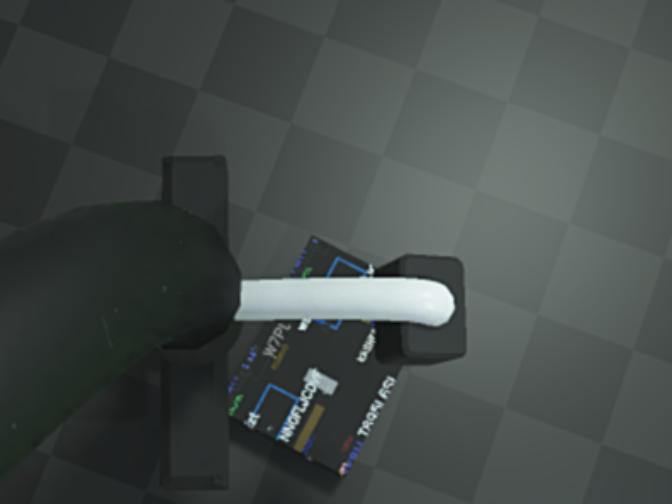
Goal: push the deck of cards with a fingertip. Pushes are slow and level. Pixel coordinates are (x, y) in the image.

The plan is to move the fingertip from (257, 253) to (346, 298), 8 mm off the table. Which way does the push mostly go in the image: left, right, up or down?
right

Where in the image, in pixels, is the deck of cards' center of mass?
(327, 356)

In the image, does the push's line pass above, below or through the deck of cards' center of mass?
Above it

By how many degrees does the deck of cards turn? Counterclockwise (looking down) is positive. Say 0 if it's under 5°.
-29
